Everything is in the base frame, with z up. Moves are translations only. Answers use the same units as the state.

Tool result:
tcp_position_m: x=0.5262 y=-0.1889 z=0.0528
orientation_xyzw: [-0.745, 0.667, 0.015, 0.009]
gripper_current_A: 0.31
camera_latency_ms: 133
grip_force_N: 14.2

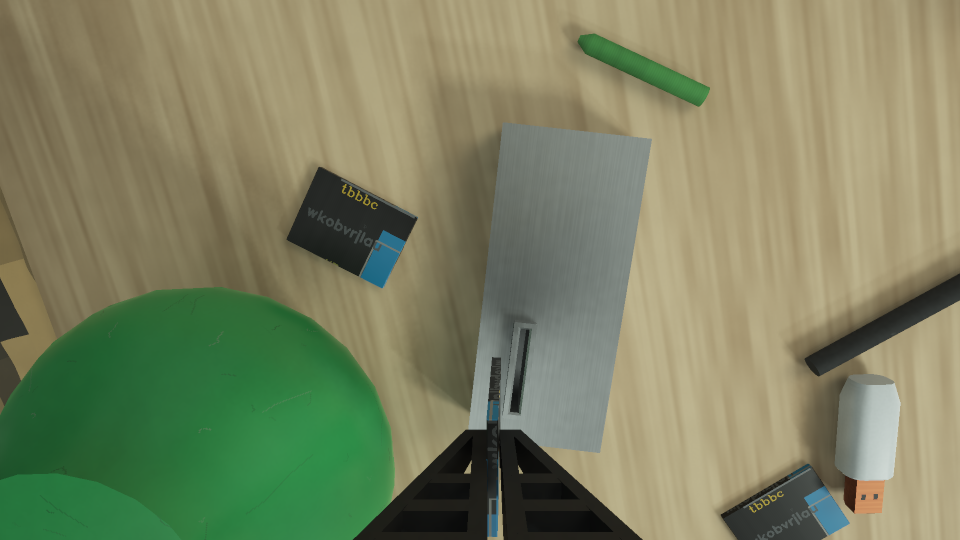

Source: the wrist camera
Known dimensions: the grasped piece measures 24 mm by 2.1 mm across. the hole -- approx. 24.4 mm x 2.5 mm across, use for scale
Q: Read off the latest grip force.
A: 14.2 N
